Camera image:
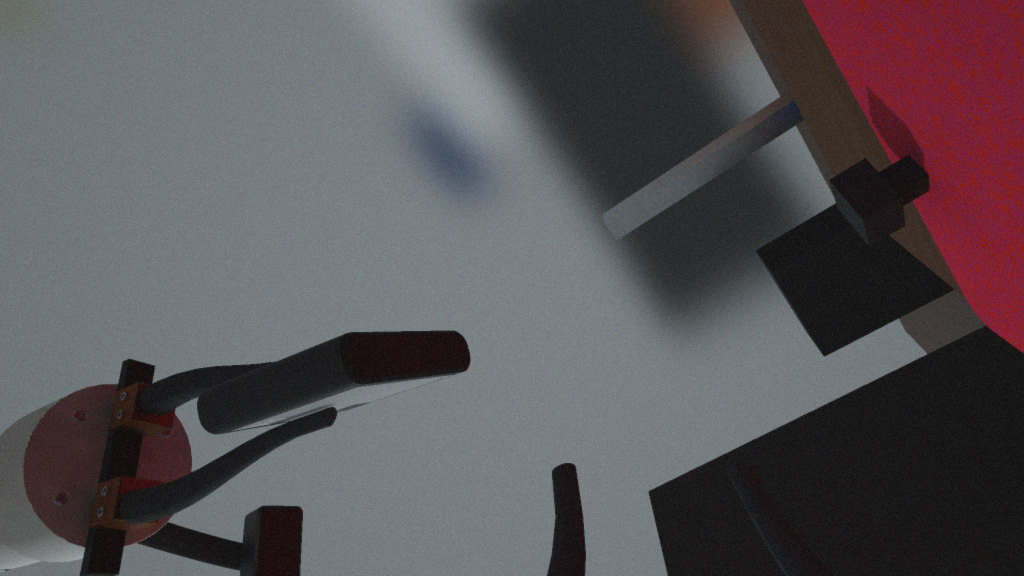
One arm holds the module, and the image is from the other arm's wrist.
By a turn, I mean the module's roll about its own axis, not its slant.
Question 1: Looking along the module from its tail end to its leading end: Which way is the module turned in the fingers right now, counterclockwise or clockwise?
Clockwise

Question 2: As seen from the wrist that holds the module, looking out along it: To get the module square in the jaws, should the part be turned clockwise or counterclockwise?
Counterclockwise

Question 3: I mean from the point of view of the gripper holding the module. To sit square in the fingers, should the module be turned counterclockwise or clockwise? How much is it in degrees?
19.3° counterclockwise
